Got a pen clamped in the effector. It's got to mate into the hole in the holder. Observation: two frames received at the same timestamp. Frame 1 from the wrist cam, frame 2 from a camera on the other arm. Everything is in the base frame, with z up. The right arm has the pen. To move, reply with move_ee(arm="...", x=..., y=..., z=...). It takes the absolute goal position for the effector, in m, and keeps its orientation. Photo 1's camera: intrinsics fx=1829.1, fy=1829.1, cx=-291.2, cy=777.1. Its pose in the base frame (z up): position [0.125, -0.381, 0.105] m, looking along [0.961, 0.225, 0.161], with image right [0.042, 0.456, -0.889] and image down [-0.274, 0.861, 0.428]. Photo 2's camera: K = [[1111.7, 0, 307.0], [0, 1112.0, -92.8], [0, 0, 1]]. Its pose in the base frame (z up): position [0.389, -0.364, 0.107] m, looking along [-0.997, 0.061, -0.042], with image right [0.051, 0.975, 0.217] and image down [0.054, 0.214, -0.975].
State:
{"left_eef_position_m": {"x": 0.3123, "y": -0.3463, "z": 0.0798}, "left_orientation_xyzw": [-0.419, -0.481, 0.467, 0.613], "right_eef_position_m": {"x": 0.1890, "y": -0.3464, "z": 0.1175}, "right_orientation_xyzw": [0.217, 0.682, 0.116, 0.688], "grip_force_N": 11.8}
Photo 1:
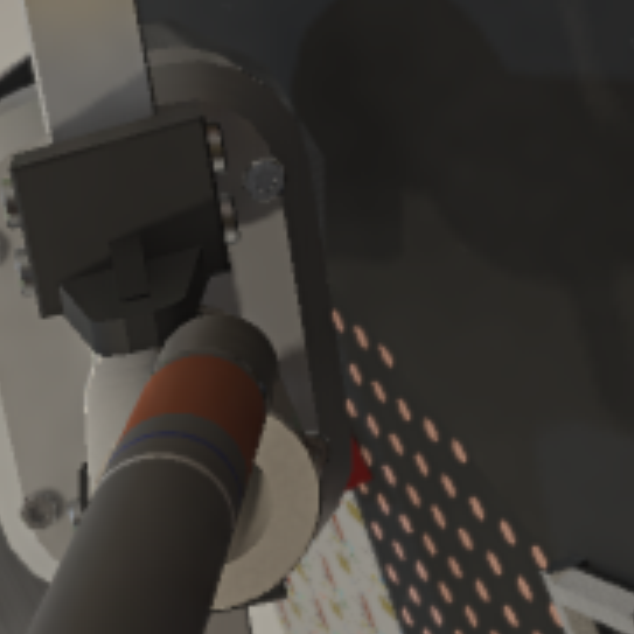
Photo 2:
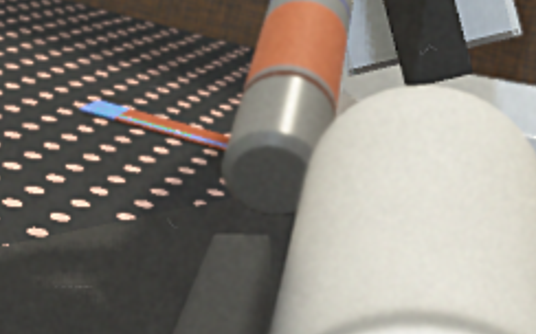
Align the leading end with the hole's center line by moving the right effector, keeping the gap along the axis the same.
move_ee(arm="right", x=0.1917, y=-0.3332, z=0.1230)
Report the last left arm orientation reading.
[-0.419, -0.481, 0.467, 0.613]
